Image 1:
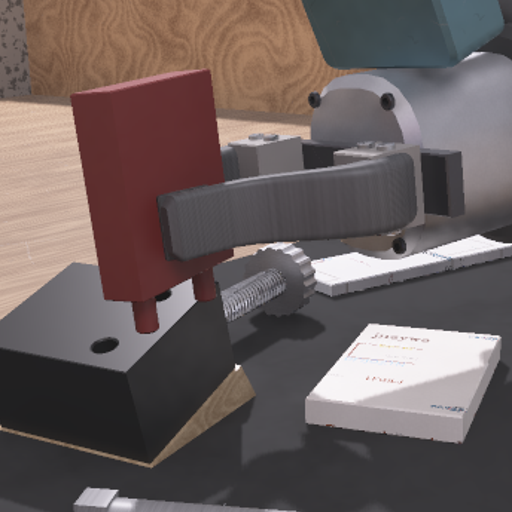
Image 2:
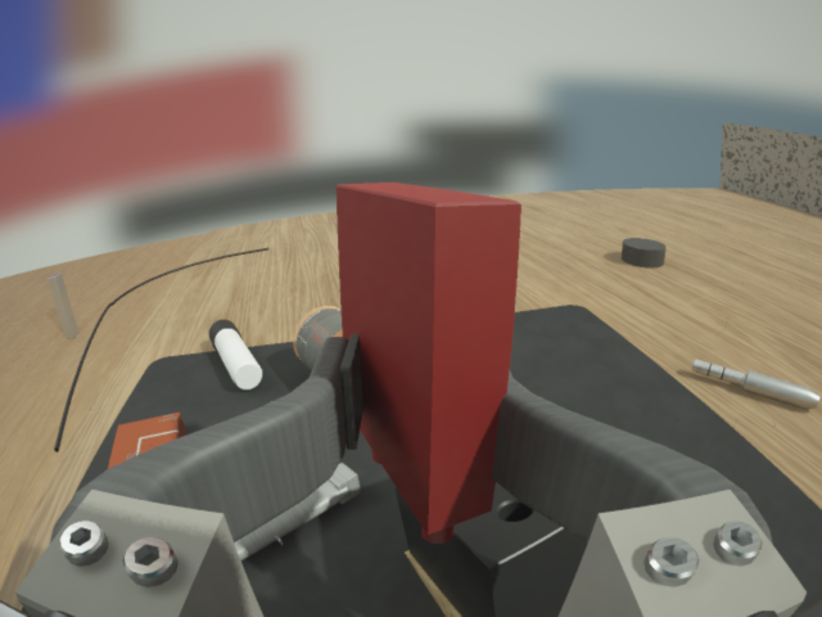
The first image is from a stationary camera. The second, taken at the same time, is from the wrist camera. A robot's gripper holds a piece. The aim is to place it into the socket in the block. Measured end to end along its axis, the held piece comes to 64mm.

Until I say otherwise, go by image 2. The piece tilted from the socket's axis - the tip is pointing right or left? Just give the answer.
left

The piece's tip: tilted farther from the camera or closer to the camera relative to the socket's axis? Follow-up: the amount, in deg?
10 deg farther

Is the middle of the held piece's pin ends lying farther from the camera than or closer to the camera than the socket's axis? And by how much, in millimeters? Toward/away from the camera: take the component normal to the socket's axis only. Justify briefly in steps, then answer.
Image 2: tip at (408, 493), socket at (480, 484)
Image 1: tip at (177, 314), socket at (132, 319)
Let g be the gap along the axis, d the offset away from image 2's camera, and s the offset to the right in image 2
s ≈ -16.5 mm
In image 2 it looks 0.1 mm out along the axis: 0.84 g + 0.55 d + 0.05 s = 0.1
In image 1 it looks 12.4 mm across the axis (right is positive): -0.91 d - 0.42 s = 12.4
Solving: g = 5.0 mm, d = -6.0 mm
So: 6.0 mm closer

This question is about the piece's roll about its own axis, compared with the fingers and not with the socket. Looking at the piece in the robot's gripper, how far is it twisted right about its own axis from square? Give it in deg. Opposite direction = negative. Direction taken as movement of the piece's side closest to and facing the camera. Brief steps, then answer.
Across its tip, its midline runs from (396, 496) to (421, 489)
Square in the fingers, that would run from (395, 493) to (422, 493)
So it's rolled about 25° right
So: 25

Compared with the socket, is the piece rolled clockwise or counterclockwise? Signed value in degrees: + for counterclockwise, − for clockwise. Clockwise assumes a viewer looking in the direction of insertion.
-1
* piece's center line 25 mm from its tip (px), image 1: (165, 226)
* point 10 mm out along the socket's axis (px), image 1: (124, 289)
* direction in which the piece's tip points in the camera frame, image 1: [0.12, 0.95, 0.28]
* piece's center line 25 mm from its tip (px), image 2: (408, 397)
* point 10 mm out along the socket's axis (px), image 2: (475, 449)
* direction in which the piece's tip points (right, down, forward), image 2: [0.00, 0.94, 0.33]
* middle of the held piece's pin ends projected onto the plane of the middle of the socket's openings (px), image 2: (412, 510)
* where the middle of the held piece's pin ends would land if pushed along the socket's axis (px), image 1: (181, 329)
